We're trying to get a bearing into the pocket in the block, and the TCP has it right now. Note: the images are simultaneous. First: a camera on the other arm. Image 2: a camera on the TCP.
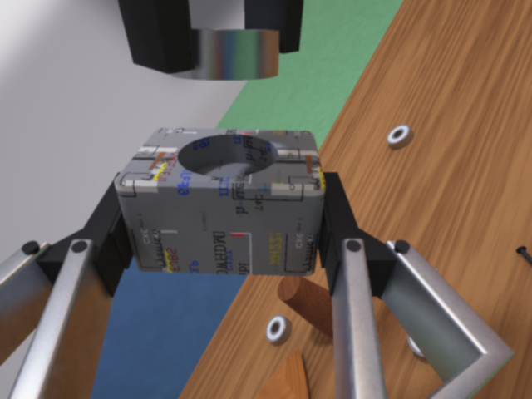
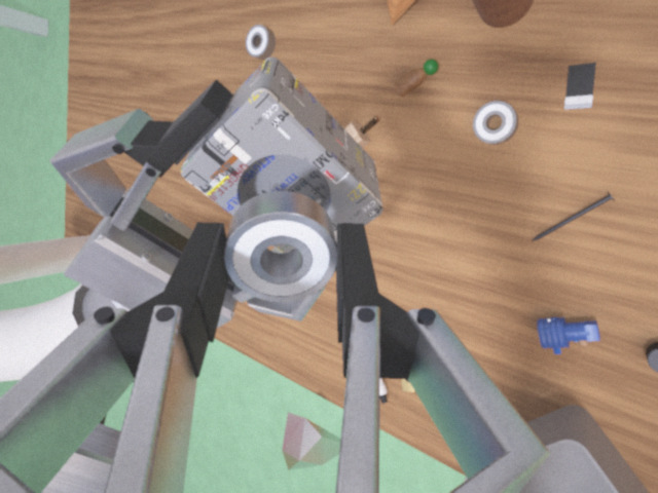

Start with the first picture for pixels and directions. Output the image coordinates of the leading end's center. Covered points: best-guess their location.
(224, 73)
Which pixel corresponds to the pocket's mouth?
(228, 153)
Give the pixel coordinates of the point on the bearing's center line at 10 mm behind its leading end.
(222, 41)
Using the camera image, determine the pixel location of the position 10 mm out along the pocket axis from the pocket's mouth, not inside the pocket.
(227, 128)
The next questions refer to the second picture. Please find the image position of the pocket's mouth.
(284, 196)
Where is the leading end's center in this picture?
(281, 237)
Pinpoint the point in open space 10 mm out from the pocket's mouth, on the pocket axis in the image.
(282, 210)
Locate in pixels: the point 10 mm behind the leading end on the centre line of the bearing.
(281, 254)
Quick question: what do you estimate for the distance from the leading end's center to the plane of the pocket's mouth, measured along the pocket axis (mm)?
28.5 mm
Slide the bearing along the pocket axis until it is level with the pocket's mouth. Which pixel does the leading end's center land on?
(287, 192)
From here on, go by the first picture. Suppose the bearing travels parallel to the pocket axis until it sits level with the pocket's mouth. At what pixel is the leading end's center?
(228, 150)
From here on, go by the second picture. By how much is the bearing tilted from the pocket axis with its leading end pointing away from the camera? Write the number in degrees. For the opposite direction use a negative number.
5
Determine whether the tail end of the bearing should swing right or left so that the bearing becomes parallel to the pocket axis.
Left
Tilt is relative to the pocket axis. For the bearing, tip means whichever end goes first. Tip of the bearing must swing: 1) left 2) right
2
